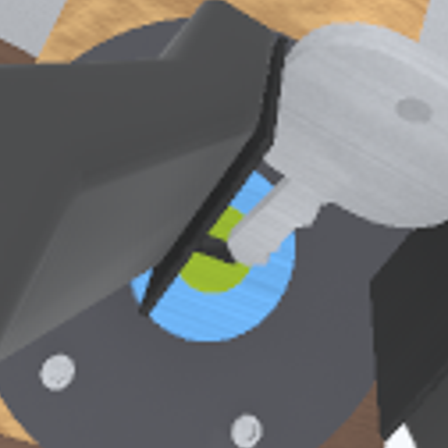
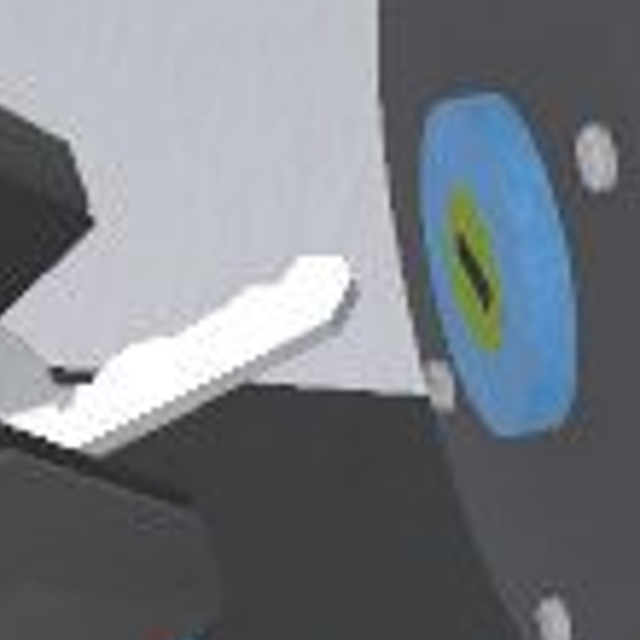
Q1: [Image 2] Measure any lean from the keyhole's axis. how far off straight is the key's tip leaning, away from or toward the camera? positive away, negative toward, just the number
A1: -15°

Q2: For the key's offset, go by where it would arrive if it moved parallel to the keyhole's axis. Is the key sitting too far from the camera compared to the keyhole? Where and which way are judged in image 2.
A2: Yes

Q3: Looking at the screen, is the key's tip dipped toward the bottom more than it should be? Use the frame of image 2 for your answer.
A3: No

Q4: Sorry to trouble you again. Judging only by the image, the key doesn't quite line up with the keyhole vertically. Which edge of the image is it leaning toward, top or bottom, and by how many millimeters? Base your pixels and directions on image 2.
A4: Top, 2 mm

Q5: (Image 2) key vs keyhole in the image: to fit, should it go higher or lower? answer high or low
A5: low

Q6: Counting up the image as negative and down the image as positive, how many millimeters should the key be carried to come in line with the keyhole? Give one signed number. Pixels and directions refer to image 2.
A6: +2 mm
